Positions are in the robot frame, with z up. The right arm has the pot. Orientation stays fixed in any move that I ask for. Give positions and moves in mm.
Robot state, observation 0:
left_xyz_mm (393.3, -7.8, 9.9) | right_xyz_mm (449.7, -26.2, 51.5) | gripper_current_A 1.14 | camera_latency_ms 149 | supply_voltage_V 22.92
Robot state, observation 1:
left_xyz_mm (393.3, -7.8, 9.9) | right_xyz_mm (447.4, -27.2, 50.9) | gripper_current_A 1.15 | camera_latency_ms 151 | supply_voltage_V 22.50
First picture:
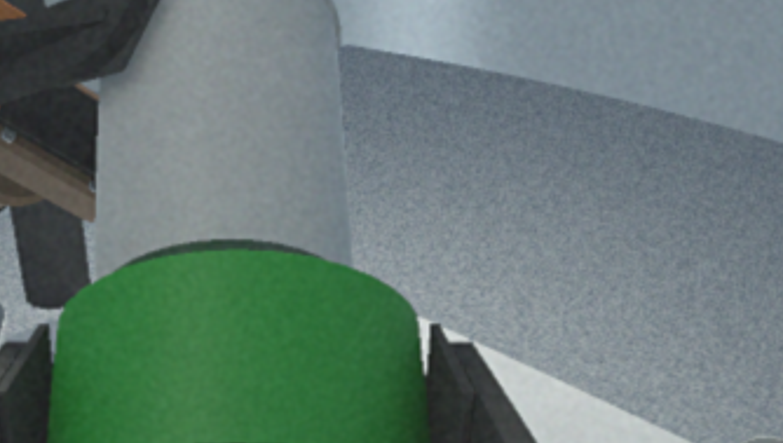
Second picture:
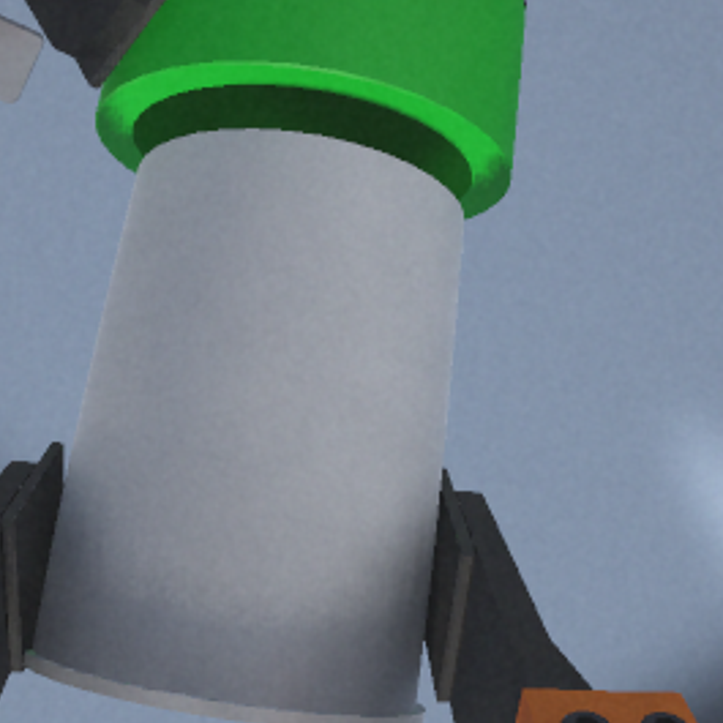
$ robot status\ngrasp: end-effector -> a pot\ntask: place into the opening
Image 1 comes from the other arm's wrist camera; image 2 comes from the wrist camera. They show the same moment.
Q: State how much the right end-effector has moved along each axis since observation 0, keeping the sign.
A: (-2.3, -1.0, -0.6)
